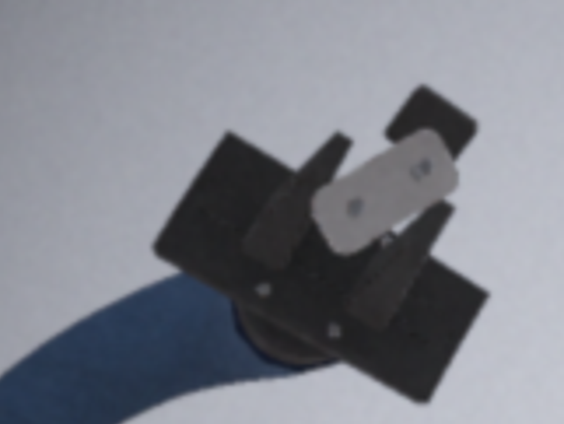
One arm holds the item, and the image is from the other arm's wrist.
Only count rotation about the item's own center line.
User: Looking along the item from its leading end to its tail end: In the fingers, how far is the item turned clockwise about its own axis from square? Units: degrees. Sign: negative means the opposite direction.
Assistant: 27
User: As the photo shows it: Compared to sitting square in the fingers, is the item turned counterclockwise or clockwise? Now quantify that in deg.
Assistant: clockwise, 27°
